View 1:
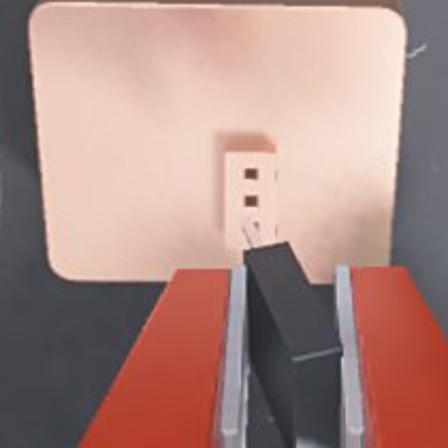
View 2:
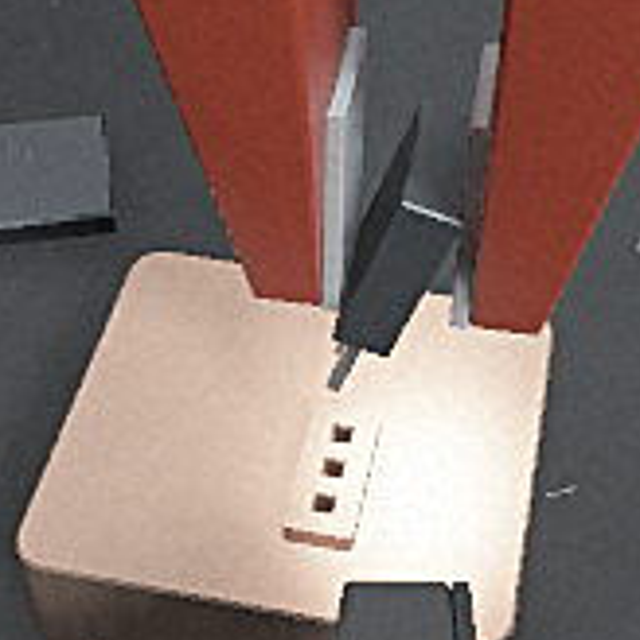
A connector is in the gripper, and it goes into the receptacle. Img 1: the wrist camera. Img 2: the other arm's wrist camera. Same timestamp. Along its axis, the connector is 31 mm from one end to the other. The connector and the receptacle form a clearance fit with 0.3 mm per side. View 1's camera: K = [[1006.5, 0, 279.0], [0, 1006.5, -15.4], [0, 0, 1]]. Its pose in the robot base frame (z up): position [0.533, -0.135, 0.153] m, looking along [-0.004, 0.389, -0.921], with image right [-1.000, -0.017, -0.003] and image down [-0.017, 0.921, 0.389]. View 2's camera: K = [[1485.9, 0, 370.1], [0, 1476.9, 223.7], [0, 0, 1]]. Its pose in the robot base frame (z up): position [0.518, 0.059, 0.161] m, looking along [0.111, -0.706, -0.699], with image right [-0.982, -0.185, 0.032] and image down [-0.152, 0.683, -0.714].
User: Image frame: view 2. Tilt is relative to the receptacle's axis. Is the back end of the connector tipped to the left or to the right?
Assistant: right
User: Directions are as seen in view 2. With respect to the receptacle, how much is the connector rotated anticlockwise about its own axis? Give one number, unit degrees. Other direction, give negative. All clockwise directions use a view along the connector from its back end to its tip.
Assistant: +1.8
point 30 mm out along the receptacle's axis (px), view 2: (337, 292)
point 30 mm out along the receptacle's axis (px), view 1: (243, 337)
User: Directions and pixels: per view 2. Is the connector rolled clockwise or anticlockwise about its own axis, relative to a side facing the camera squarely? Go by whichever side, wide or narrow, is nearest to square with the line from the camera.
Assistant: anticlockwise
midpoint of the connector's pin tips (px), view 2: (341, 350)
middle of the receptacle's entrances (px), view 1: (250, 202)
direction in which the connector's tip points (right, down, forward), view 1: [-0.30, -0.35, 0.89]
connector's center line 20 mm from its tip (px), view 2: (403, 232)
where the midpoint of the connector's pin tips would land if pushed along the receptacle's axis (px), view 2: (338, 443)
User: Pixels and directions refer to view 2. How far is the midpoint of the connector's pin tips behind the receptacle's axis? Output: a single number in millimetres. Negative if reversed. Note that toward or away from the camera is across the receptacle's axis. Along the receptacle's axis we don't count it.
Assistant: +3.5
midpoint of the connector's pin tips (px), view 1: (246, 251)
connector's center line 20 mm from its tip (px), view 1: (289, 346)
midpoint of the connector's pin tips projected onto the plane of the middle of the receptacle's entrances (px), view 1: (250, 183)
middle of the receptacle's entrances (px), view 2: (333, 467)
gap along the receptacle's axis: 16.8 mm
